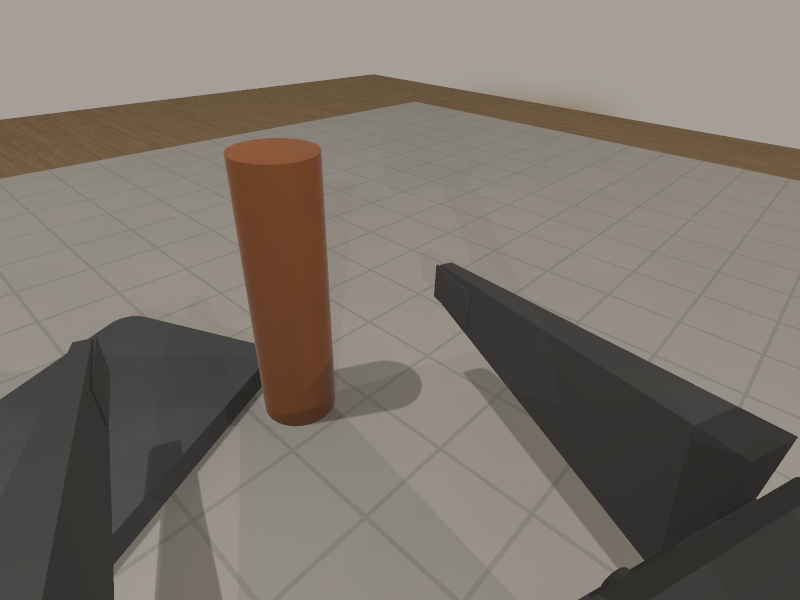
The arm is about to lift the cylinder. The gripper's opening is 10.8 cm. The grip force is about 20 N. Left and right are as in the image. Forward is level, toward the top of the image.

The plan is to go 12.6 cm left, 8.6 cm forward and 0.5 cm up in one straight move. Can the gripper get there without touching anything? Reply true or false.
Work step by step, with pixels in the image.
Path of the gripper's tip: (290, 312) to (54, 194)
Height above the table: 4.8 cm to 5.3 cm
After 7.9 cm, a finger hits the cylinder at (329, 320).
Answer: false
